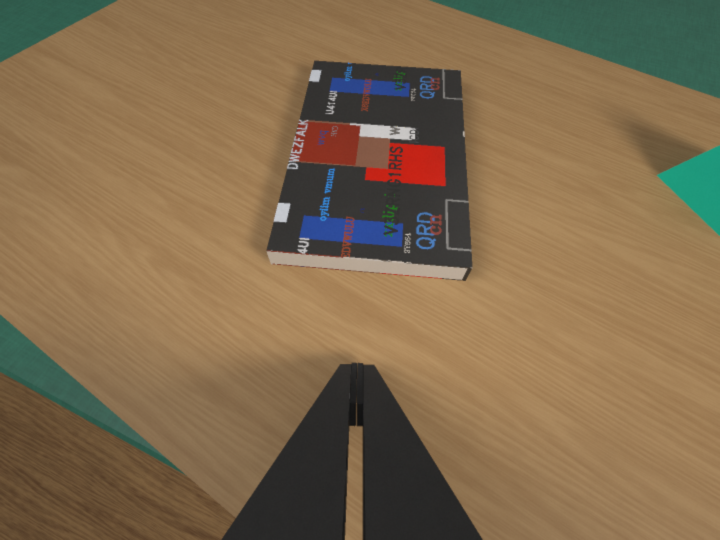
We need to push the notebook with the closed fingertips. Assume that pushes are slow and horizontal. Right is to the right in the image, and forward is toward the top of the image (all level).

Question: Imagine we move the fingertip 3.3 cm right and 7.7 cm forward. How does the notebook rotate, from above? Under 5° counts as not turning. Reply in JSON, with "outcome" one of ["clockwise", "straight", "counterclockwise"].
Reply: {"outcome": "counterclockwise"}
